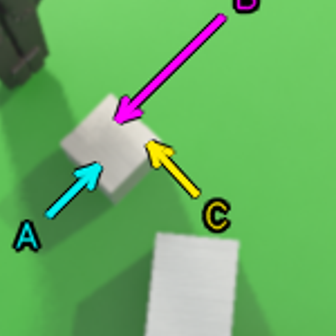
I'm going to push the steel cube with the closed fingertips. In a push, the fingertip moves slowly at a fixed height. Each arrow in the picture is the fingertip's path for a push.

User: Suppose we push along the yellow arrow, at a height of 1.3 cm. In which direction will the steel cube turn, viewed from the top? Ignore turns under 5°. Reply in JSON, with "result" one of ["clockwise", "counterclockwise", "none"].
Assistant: {"result": "counterclockwise"}
